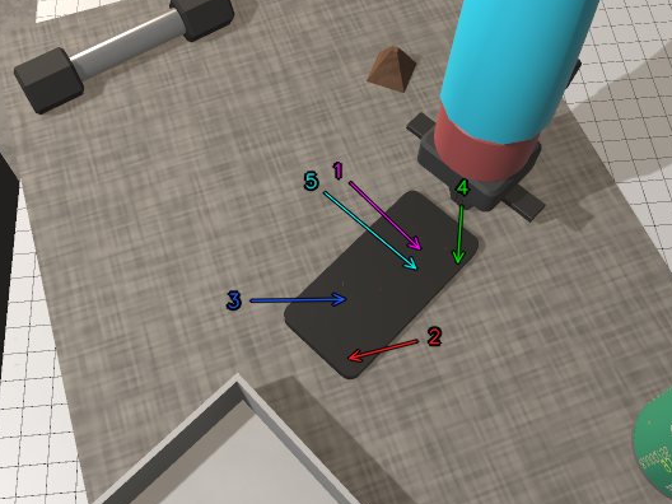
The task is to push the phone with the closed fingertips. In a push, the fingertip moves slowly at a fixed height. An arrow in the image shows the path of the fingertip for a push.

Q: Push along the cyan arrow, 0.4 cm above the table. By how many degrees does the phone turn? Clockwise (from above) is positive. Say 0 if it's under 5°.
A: 33
